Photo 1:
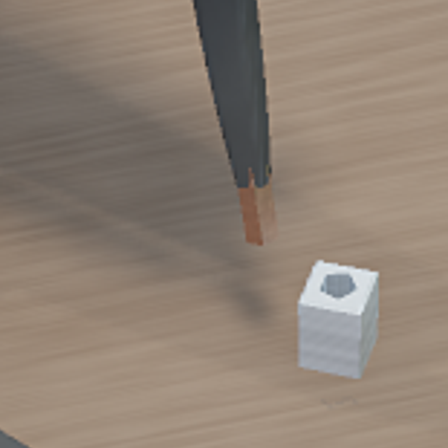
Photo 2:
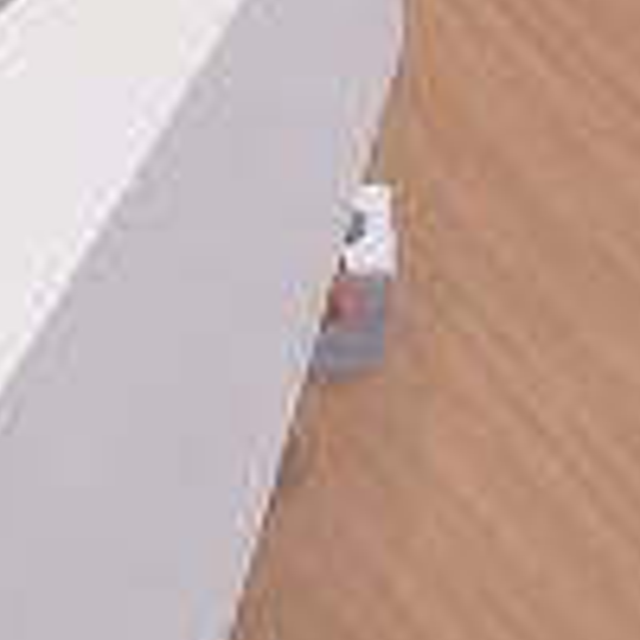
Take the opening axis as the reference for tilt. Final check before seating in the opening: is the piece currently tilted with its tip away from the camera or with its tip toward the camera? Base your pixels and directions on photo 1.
It is tilted with its tip 16° toward the camera.

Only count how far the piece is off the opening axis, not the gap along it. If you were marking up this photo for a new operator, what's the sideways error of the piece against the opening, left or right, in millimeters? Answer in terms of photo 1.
Left, 8.0 mm

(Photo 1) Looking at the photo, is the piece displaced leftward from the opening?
Yes

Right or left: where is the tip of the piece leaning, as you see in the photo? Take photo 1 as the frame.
right

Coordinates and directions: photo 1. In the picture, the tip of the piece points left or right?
right

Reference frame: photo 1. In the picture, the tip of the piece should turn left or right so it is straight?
left

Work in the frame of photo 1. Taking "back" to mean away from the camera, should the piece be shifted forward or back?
forward
